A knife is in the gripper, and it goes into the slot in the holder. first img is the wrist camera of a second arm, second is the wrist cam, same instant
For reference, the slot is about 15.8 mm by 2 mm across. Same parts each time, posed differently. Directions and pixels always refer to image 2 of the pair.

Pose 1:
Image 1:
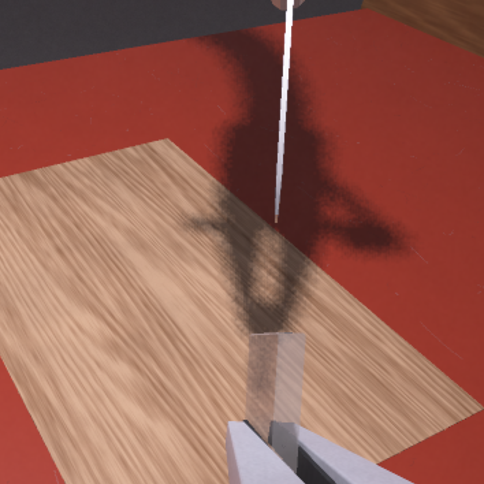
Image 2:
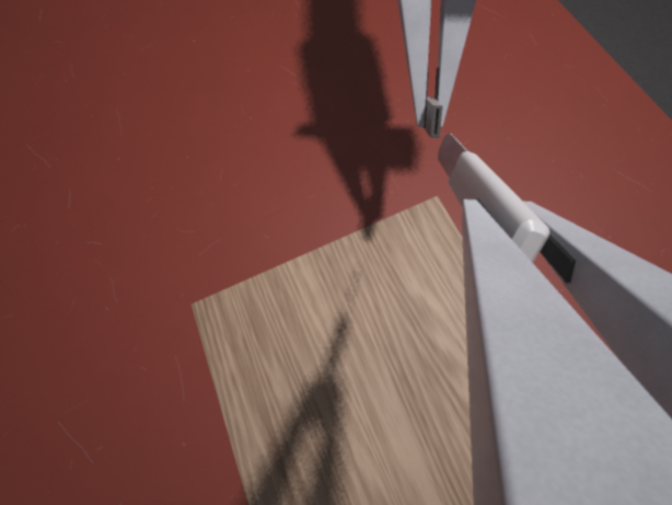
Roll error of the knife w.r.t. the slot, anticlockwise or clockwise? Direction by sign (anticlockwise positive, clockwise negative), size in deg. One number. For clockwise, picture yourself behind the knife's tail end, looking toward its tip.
-19
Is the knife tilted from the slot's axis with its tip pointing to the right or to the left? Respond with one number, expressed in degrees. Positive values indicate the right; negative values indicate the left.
0
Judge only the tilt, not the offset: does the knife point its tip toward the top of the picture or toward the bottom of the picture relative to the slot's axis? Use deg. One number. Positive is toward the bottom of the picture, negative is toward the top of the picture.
0
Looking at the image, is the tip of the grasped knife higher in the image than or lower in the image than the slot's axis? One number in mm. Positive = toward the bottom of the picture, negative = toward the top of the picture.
7
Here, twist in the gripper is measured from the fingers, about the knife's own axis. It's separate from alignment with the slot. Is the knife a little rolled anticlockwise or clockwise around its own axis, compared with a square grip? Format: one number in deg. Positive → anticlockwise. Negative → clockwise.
-19
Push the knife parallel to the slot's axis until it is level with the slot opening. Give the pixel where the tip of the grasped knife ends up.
[433, 132]
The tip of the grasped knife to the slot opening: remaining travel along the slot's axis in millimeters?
27 mm

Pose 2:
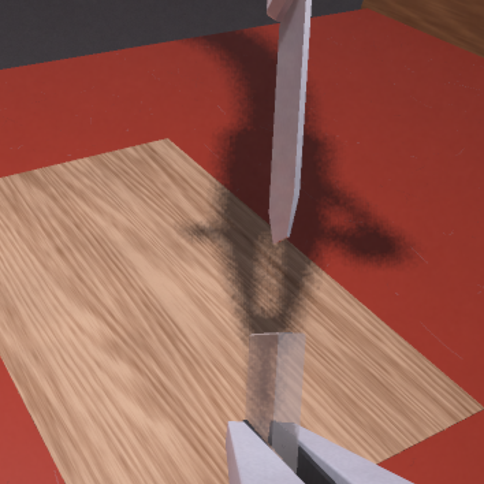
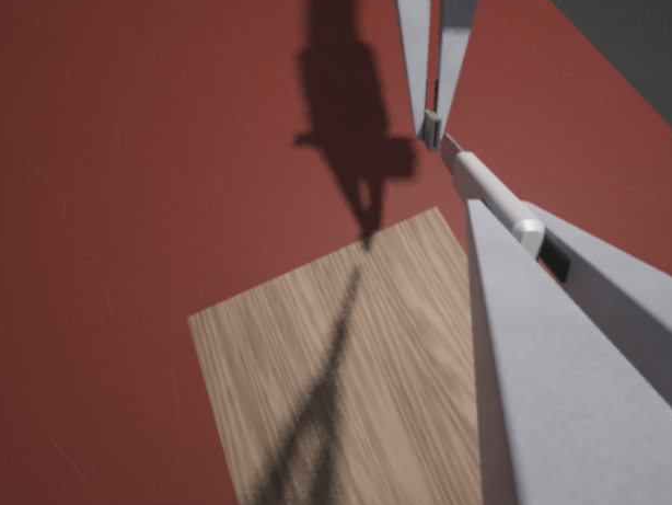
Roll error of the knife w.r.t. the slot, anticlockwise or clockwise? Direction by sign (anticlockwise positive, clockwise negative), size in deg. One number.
0
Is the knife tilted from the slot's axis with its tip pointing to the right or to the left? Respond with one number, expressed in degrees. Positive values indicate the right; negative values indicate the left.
0
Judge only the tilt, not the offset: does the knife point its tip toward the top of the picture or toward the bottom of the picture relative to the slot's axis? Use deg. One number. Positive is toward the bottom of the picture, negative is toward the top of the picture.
0
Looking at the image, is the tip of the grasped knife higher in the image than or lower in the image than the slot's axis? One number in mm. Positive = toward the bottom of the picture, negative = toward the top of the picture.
0
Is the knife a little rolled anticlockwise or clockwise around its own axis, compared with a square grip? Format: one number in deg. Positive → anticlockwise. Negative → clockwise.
0
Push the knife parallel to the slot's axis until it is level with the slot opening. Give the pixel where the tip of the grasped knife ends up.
[435, 135]
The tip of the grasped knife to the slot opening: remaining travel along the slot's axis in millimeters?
21 mm

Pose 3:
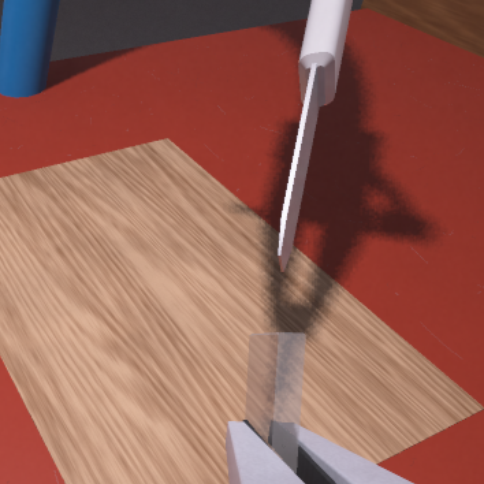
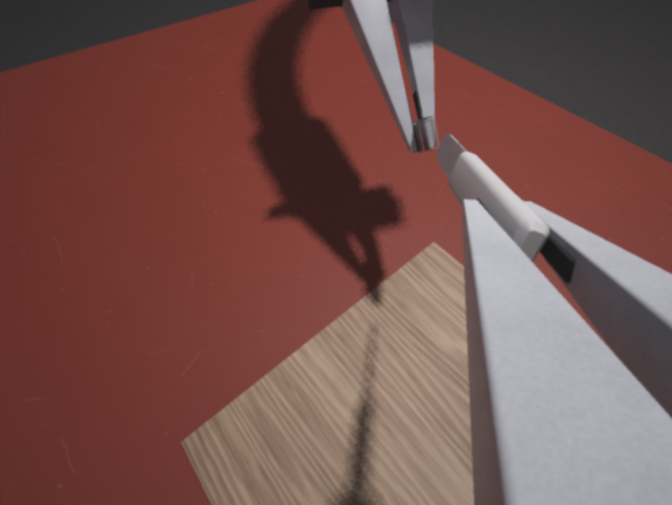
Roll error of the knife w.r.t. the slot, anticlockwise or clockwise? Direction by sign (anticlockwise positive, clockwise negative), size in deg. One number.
-28
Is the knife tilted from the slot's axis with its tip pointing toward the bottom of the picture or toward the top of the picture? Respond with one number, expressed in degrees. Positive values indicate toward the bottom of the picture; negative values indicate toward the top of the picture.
-14
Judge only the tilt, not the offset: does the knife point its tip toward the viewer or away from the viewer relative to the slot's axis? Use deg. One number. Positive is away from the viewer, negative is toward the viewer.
15
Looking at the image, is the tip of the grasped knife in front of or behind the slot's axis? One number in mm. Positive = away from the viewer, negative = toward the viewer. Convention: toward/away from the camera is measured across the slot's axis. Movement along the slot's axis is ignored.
-3
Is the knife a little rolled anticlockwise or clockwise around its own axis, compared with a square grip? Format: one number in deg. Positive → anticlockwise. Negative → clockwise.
-18
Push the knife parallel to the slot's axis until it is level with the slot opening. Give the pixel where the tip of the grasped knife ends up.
[430, 145]
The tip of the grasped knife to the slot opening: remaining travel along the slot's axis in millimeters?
17 mm

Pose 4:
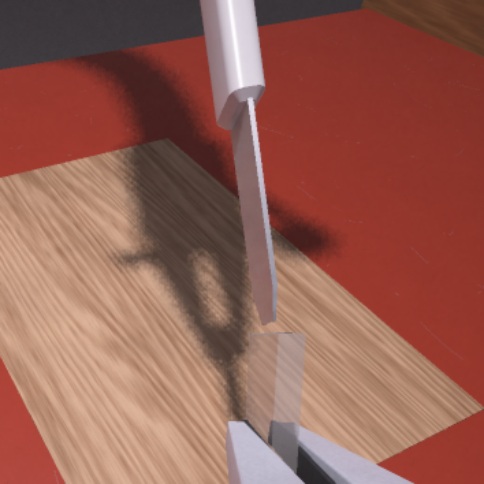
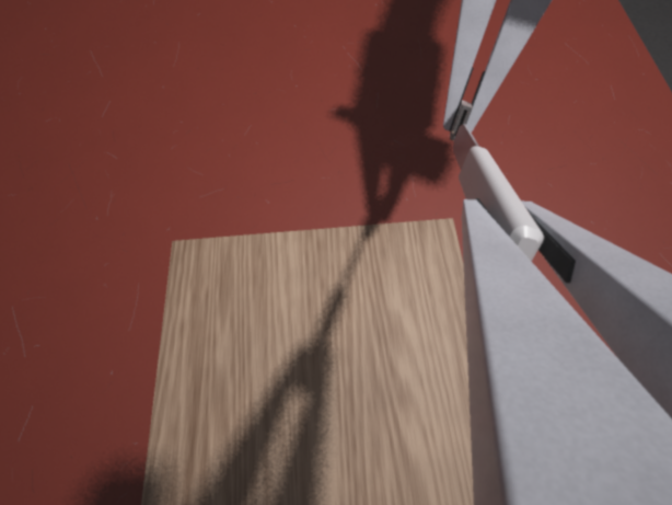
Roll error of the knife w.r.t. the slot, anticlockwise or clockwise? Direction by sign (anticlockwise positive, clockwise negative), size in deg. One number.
-1
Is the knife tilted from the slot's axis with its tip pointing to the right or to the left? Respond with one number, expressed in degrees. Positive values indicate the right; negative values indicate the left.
-8
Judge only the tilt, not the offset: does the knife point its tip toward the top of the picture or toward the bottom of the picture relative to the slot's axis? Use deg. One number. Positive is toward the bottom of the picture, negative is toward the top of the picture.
-7
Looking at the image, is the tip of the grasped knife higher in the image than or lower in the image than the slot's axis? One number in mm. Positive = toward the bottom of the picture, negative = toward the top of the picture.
5
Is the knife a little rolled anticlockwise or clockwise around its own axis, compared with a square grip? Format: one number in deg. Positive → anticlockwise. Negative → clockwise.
-15
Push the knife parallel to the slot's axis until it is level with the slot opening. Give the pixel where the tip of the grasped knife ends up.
[457, 133]
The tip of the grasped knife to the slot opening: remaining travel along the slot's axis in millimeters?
2 mm

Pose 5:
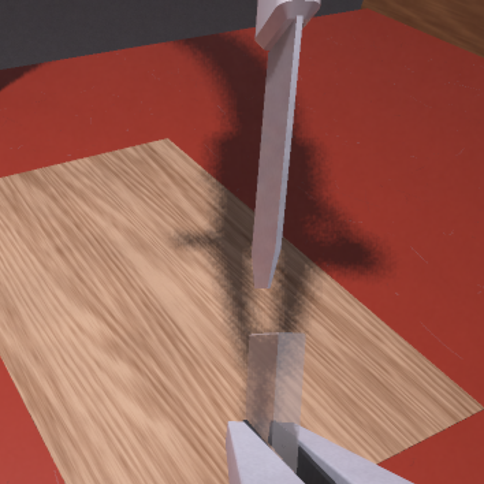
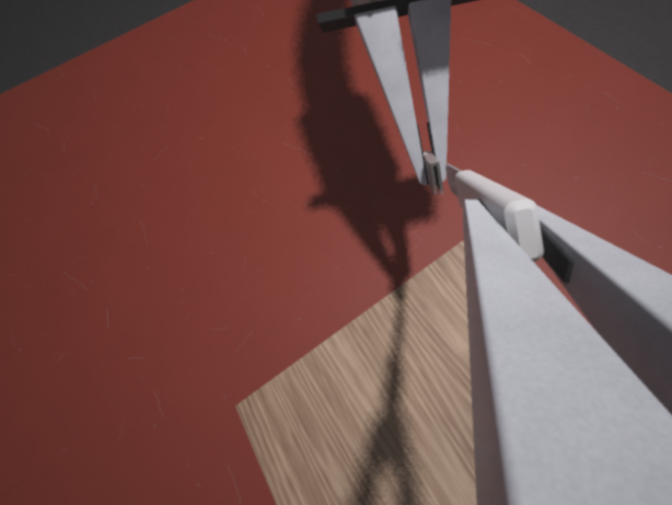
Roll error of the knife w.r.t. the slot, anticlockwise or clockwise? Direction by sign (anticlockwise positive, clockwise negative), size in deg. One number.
1
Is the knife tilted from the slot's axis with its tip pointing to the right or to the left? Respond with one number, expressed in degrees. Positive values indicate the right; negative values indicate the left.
1
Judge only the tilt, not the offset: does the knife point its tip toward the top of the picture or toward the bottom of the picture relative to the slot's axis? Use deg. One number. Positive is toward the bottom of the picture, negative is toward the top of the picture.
6
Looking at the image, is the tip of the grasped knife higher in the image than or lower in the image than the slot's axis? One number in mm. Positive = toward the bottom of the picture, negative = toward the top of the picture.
-4
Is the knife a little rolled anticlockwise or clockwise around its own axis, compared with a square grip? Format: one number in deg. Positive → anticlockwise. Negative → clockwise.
14
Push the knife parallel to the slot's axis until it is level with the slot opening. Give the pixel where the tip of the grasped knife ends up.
[444, 172]
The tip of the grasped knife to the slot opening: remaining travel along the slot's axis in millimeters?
10 mm

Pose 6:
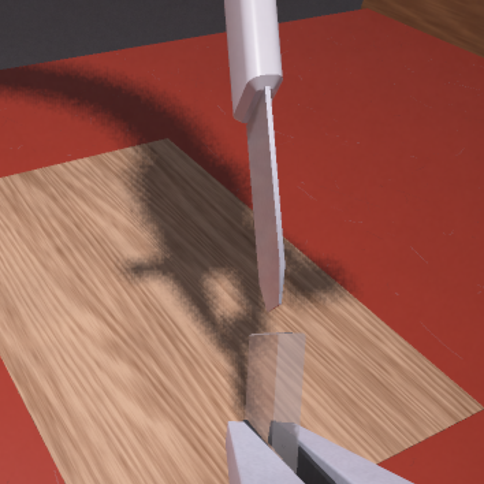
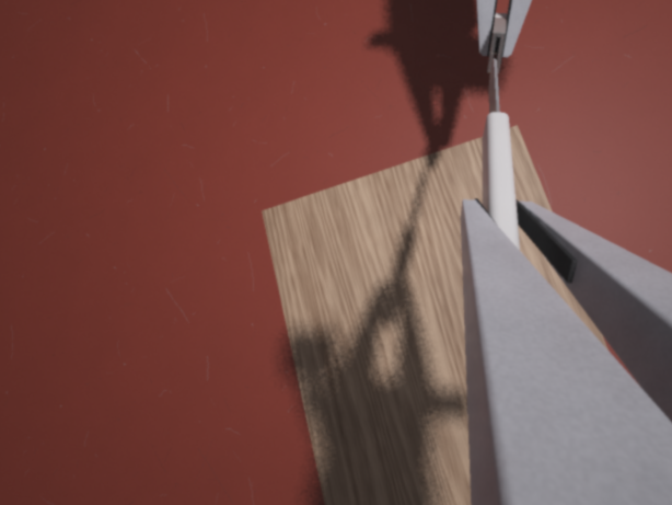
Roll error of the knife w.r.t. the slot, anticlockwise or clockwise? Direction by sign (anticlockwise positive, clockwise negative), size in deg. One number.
-1
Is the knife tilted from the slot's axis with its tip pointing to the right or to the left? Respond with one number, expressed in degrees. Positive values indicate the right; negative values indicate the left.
-4
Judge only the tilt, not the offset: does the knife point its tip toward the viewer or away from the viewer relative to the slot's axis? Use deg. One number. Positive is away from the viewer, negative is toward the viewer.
-10
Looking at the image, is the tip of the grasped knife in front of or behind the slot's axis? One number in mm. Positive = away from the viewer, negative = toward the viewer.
4
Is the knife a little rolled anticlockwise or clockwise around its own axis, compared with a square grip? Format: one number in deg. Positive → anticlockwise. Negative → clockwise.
5
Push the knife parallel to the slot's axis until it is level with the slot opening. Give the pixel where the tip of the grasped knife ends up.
[492, 62]
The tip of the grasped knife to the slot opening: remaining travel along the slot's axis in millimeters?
6 mm
